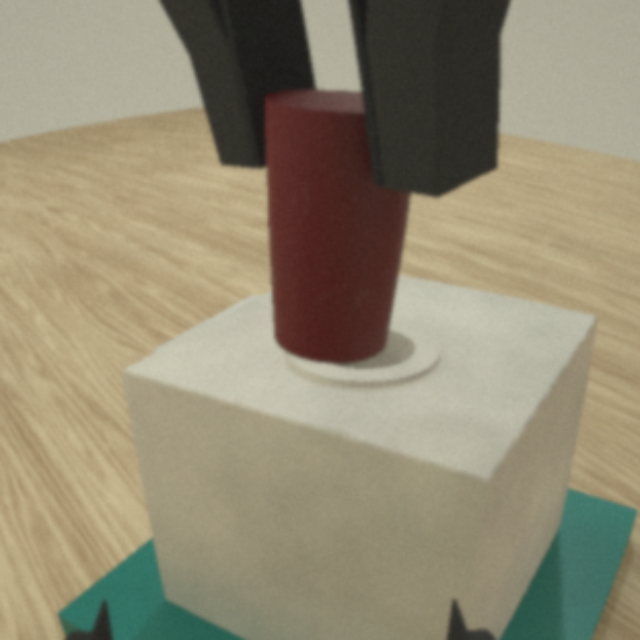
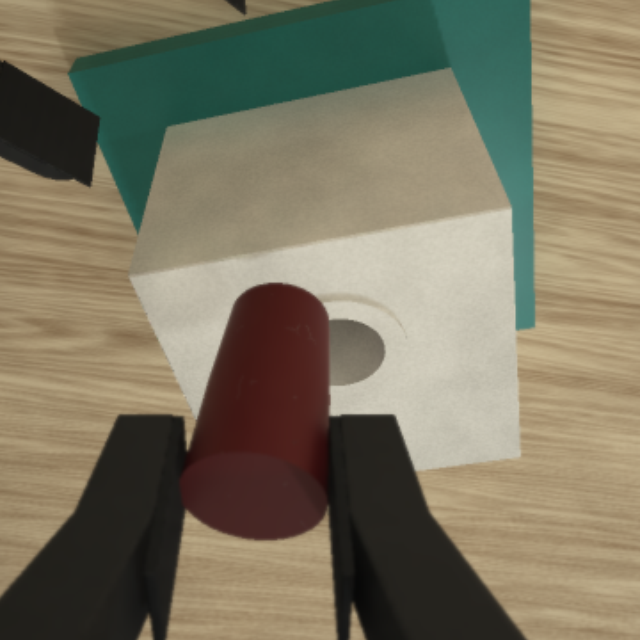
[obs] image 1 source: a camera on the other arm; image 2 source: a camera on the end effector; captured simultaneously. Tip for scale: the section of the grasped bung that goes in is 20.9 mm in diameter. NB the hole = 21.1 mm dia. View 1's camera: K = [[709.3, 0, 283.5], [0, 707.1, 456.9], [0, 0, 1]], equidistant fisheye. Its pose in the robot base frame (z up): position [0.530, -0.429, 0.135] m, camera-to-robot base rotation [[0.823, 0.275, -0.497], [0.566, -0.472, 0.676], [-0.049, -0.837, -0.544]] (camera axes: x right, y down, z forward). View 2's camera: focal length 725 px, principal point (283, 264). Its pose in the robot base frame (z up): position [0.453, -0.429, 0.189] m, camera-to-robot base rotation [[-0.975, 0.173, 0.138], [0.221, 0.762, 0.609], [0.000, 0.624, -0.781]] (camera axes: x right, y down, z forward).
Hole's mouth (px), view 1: (363, 346)
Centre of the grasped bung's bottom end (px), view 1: (330, 336)
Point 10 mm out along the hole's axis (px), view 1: (363, 300)
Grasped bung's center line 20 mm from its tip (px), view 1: (337, 219)
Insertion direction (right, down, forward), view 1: [0.05, 0.84, 0.54]
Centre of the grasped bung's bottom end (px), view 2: (279, 320)
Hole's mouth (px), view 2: (337, 353)
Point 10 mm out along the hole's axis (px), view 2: (340, 388)
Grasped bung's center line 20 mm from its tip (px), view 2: (267, 402)
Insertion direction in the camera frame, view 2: [0.00, -0.62, 0.78]
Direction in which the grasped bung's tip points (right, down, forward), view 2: [0.10, -0.62, 0.78]
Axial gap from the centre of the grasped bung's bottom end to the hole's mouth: 13.1 mm
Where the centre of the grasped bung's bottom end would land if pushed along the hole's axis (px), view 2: (280, 276)
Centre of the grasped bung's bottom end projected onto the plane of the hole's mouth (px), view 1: (332, 406)
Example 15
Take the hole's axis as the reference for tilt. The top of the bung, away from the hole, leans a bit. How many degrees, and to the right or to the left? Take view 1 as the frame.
4° to the right
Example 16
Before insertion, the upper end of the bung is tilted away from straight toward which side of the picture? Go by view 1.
Right
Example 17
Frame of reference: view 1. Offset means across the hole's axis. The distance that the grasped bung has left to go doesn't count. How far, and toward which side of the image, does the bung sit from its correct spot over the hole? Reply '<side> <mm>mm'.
left 5.9mm
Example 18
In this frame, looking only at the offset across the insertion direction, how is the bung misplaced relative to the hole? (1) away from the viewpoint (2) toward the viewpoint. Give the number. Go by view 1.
2
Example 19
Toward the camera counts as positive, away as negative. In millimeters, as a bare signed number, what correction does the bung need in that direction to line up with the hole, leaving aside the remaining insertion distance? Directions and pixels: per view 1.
-25.0
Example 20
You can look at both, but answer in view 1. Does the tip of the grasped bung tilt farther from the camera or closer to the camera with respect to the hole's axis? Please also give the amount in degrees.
4 degrees farther
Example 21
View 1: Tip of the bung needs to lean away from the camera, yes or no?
No
